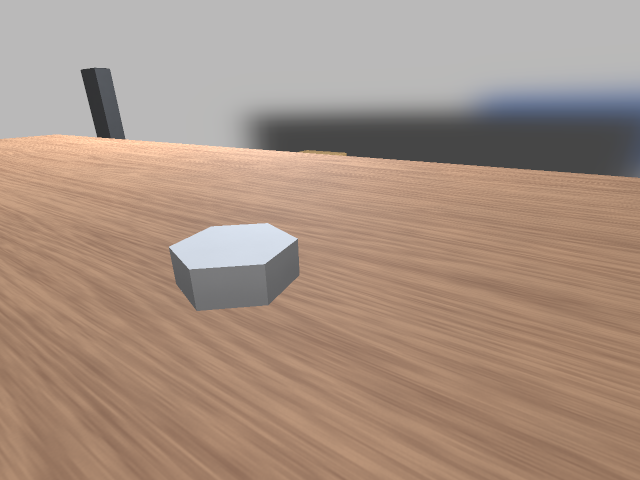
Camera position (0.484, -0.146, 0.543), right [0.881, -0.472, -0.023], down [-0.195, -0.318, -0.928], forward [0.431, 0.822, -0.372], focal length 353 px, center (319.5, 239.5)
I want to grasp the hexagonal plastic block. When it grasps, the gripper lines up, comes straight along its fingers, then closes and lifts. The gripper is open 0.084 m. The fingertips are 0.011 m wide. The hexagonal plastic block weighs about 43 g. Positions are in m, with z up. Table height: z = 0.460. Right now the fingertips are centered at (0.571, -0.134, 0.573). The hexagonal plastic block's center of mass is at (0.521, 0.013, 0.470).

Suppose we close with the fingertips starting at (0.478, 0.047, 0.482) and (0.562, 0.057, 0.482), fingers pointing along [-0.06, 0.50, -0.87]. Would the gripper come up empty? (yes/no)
yes
